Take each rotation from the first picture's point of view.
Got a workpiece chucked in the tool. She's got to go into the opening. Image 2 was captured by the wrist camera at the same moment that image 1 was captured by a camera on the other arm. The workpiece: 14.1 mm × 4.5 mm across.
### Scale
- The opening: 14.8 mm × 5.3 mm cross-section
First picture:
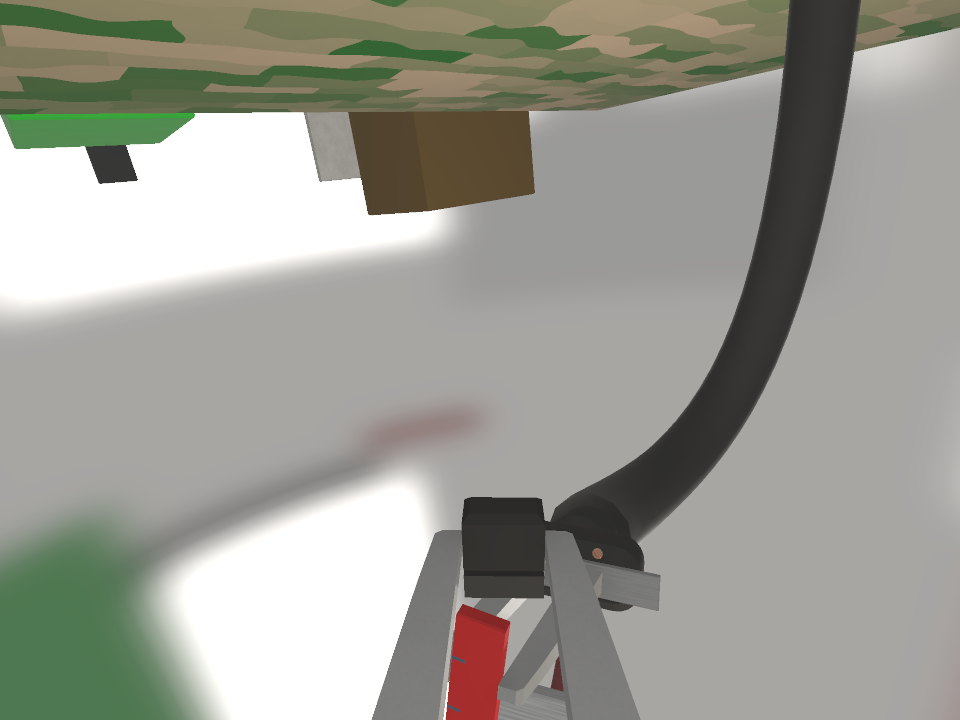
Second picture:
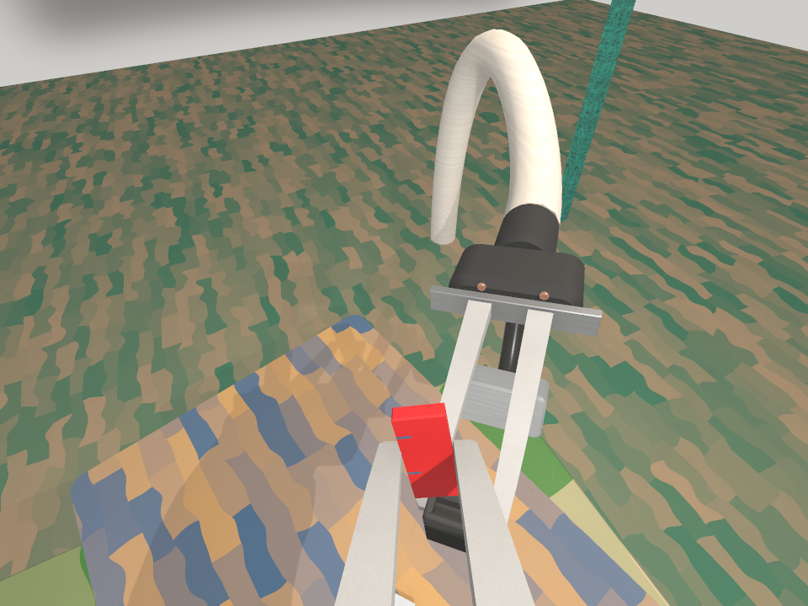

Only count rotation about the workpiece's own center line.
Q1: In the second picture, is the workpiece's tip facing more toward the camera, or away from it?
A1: Away

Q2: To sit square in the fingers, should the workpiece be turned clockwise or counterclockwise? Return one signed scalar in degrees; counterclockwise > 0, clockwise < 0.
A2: -1
